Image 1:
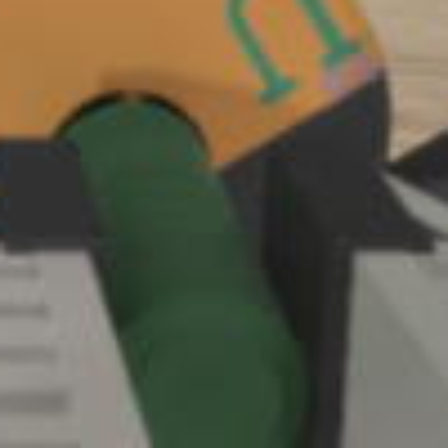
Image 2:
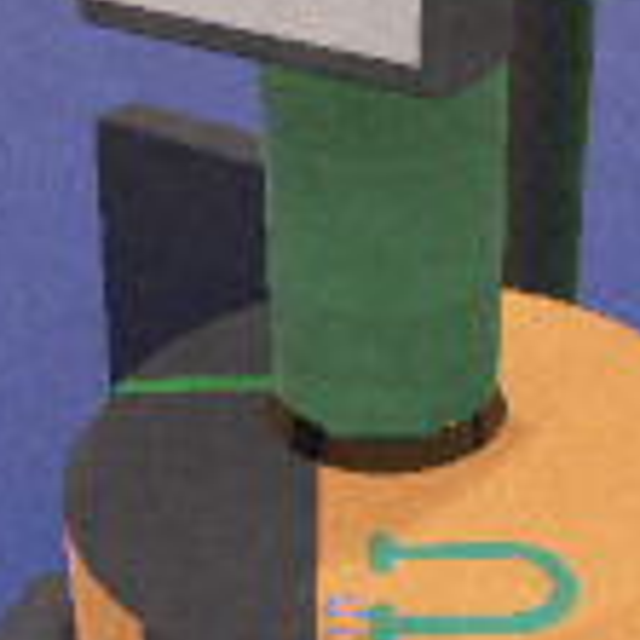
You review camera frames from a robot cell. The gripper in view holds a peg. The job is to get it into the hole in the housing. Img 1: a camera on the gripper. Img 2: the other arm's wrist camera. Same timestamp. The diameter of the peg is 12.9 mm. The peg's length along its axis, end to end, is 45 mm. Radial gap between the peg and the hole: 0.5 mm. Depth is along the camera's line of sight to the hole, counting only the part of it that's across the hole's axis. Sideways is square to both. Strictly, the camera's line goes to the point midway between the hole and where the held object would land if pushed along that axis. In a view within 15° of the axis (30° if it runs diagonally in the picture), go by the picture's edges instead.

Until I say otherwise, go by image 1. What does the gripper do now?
It's lined up and straight, so guide it straight in.
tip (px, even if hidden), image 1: [126, 172]
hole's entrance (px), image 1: [126, 171]
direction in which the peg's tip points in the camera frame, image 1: [0.01, -0.27, 0.96]
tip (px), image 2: [387, 403]
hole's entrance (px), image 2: [387, 406]
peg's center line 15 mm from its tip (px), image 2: [384, 164]
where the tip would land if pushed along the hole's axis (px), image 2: [387, 406]
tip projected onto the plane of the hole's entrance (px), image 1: [126, 171]
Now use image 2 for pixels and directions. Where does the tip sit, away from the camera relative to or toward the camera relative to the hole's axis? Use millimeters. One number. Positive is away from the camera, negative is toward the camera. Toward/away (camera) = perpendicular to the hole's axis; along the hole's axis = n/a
0.0
